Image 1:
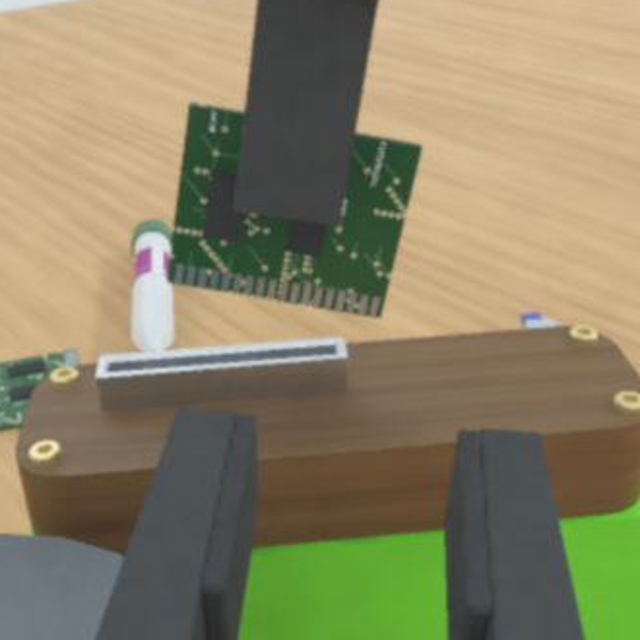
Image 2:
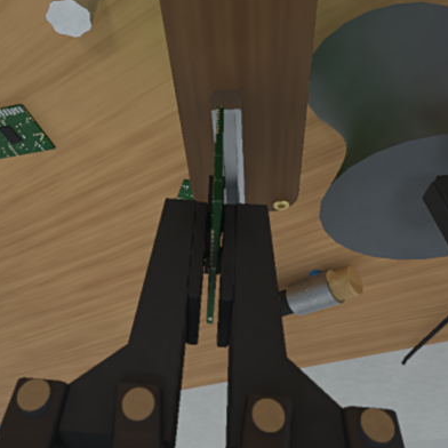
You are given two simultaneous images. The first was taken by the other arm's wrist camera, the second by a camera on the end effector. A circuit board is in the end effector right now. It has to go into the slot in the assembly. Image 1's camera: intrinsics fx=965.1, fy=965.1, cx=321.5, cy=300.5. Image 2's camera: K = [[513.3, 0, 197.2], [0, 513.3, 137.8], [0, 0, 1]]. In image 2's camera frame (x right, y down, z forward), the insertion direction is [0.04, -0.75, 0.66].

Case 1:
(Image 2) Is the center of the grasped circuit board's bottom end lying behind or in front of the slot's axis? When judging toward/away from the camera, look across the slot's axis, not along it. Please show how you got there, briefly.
Image 2: leading end at (216, 168), slot at (229, 164)
Image 1: leading end at (274, 299), slot at (222, 356)
Let g be the gap along the axis, d the offset away from image 2's camera, and s the offset to the right in image 2
s ≈ -3.4 mm
In image 2 it looks 1.1 mm out along the axis: 0.78 g + 0.62 d + 0.01 s = 1.1
In image 1 it looks 9.8 mm across the axis (right is positive): -0.99 d - 0.1 s = 9.8
Solving: g = 9.0 mm, d = -9.6 mm
Answer: in front
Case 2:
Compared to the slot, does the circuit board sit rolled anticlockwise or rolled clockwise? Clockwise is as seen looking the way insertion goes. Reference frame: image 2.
clockwise
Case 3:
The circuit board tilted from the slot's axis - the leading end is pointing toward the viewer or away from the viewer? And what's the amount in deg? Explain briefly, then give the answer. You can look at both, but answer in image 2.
Leading end at (216, 168)
30 mm back along its center line: (213, 262)
If it were straight, that would be at (214, 280)
The difference has a component of 14.6 px toward the viewer
At about 2.23 px/mm, that's 14.6 / 2.23 = 6.5 mm
Its rear end leans asin(6.5 / 30) = 13° that way, so its leading end points away from the viewer
Answer: 13 deg away
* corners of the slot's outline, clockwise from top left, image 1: (108, 360), (334, 342), (336, 352), (106, 371)
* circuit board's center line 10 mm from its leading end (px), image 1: (284, 247)
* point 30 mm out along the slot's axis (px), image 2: (229, 263)
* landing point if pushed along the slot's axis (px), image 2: (217, 141)
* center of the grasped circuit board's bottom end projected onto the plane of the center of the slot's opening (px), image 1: (277, 344)
